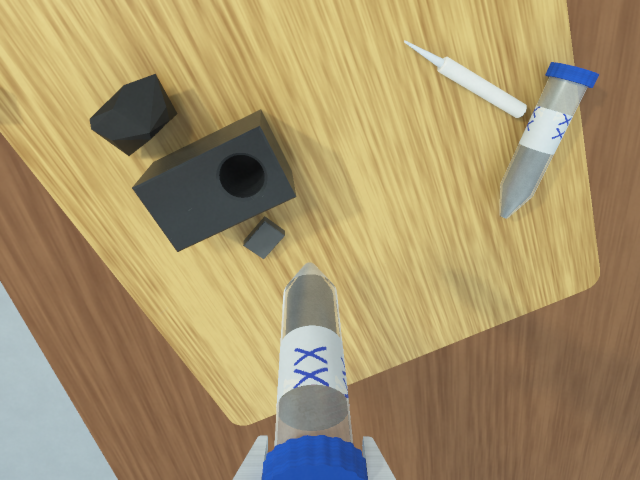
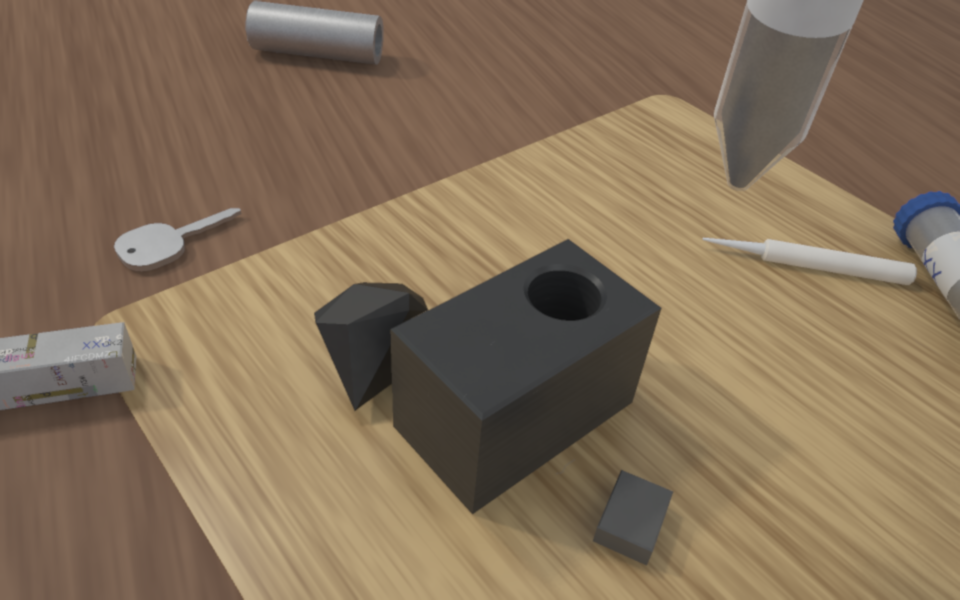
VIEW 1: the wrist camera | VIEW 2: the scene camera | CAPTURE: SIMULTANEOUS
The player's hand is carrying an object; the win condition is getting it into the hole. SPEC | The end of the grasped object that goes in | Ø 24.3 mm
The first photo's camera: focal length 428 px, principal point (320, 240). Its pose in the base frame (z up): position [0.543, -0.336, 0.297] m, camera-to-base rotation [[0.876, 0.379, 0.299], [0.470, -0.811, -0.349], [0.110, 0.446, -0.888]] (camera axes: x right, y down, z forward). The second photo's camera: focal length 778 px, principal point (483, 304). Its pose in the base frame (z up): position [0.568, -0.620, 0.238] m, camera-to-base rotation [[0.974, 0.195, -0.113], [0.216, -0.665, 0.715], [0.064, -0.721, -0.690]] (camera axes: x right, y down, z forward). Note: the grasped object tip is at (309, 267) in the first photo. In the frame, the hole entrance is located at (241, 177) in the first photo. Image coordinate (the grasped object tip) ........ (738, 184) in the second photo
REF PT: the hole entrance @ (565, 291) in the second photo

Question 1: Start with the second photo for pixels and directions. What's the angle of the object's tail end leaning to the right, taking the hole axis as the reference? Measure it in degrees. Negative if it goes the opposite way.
-0.5
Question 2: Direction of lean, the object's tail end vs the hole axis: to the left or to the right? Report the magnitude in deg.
Left, 0.5°
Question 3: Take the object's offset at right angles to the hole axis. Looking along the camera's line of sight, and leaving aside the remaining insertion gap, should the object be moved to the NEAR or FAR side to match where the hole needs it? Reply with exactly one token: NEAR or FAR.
FAR
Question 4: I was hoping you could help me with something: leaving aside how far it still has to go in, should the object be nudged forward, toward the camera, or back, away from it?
back
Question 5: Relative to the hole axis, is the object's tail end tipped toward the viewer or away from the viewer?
Toward
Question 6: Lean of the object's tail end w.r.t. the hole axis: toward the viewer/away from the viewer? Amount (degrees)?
Toward, 7.0°
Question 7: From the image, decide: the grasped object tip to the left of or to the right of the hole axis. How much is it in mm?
Right, 43 mm
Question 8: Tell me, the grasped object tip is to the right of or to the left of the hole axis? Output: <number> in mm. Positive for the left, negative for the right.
-43
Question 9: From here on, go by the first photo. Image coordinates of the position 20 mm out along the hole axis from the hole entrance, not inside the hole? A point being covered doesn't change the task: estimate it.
(240, 189)
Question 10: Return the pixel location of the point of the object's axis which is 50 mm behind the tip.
(311, 341)
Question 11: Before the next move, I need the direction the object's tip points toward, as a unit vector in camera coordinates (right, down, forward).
[-0.03, -0.53, 0.85]
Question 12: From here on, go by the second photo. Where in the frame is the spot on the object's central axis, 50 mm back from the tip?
(795, 23)
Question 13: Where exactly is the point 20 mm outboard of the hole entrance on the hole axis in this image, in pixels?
(573, 247)
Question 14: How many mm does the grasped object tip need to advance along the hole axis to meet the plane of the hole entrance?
61 mm
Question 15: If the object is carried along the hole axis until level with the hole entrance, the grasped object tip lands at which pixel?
(686, 331)
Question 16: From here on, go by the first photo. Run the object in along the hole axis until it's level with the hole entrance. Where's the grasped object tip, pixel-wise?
(300, 218)
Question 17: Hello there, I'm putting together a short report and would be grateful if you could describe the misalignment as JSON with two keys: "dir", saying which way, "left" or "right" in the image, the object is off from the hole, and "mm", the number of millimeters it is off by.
{"dir": "right", "mm": 34}
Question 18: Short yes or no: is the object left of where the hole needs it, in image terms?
No
